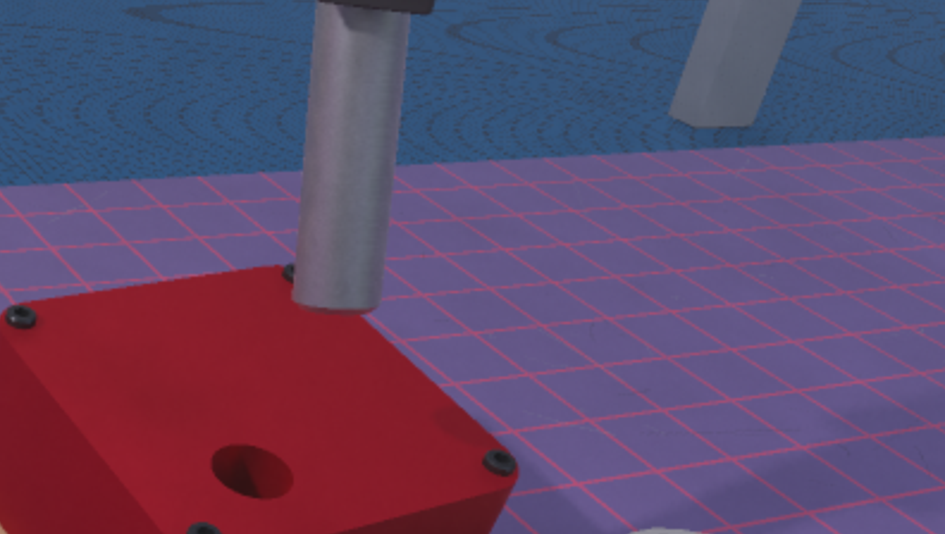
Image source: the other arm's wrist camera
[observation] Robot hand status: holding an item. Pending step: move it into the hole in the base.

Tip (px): x=335, y=308
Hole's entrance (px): x=252, y=471
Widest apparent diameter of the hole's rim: 85 px
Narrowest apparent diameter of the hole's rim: 50 px
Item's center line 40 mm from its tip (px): x=359, y=53
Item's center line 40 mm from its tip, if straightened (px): x=418, y=80
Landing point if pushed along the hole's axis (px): x=287, y=440
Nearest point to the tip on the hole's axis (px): x=299, y=336
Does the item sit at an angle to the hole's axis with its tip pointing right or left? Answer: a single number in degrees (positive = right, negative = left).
14
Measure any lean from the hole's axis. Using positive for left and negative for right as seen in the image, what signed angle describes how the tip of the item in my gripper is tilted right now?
-14°
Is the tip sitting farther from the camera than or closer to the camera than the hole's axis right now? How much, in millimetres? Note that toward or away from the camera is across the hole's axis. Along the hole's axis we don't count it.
Farther, 12.1 mm
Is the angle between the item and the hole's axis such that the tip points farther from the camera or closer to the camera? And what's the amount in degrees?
Closer, 19°
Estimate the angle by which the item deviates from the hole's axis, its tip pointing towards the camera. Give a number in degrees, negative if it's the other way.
19
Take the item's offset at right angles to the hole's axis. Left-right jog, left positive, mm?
4.1 mm
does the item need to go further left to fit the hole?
yes
